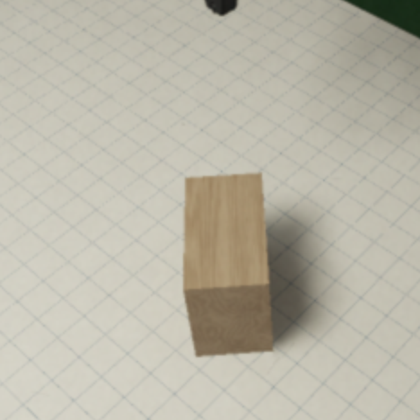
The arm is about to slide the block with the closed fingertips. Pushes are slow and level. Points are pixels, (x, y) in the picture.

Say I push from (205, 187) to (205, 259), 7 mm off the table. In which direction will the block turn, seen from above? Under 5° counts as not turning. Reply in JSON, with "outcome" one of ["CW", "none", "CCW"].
{"outcome": "CCW"}
